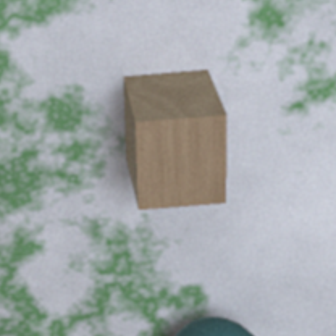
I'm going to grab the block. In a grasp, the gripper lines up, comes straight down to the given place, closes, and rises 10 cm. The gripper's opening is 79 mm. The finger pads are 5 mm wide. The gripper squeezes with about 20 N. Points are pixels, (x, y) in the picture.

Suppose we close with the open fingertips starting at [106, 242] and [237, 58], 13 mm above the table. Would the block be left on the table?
No.
